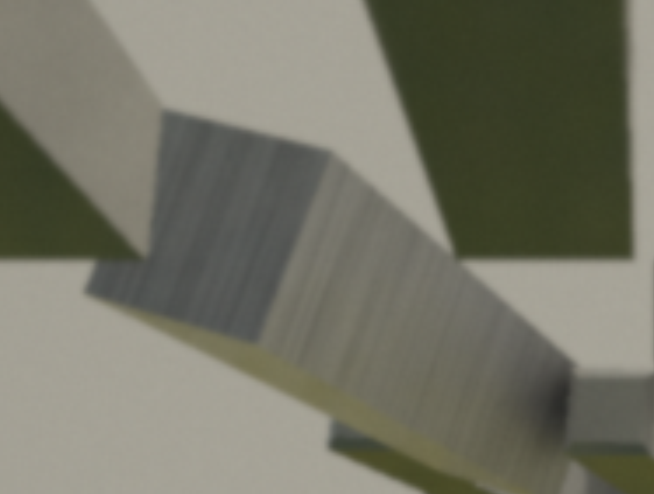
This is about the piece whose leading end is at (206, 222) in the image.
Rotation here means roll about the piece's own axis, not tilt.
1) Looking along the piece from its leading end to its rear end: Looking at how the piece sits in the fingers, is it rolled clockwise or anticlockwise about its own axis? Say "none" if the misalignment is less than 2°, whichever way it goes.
Clockwise

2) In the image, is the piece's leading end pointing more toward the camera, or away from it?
Toward
